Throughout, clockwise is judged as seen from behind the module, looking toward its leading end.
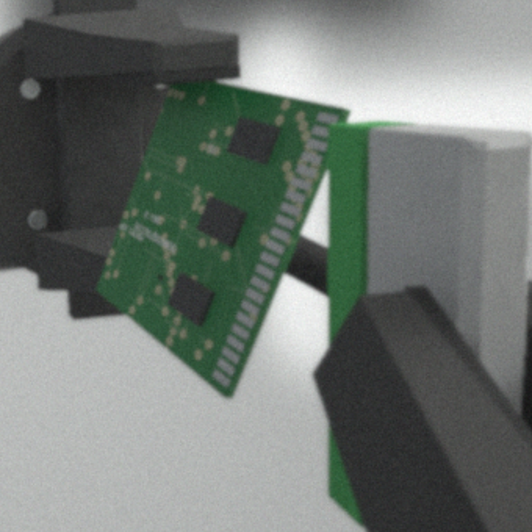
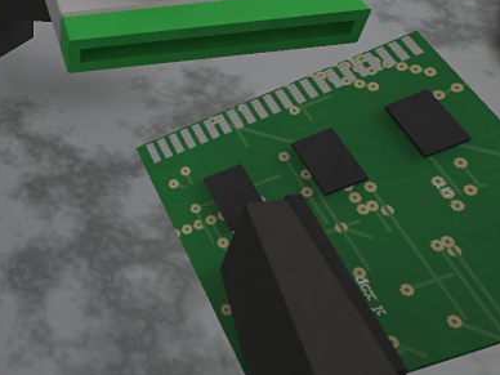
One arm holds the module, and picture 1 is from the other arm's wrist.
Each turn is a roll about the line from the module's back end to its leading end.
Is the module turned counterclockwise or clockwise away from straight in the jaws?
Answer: counterclockwise

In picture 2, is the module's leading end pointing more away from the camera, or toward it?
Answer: away

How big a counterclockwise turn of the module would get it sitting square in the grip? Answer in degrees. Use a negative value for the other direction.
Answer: -19.8
